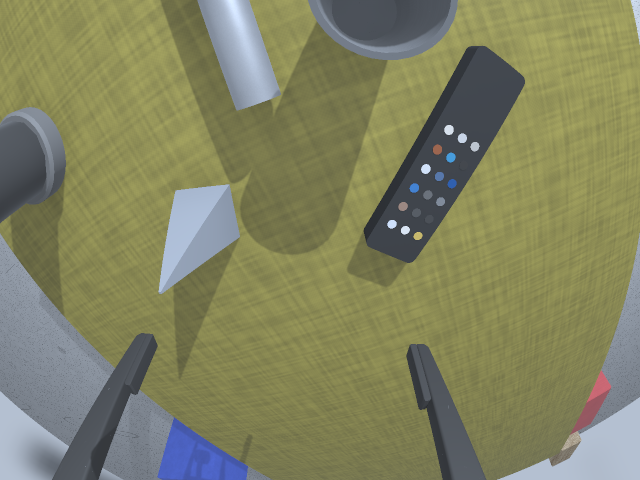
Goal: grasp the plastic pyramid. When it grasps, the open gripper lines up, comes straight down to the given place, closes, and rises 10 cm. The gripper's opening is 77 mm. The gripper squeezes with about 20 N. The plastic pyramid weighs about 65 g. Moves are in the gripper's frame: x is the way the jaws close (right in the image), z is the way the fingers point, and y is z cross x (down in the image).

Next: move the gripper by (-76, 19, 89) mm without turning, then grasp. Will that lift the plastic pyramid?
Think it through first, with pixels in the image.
Open fingertips: (113, 239) and (228, 242)
Their height above the table: 76 mm
Way in: clear.
Between the pads: nothing. They close 12 mm to the side of it.
Answer: No.
